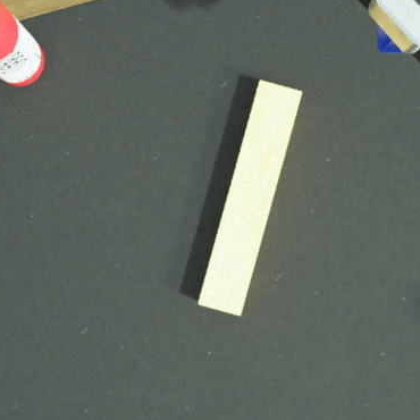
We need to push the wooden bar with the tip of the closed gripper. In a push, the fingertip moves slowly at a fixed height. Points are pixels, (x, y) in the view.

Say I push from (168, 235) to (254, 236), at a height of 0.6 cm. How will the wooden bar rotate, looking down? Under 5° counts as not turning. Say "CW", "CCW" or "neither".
CCW
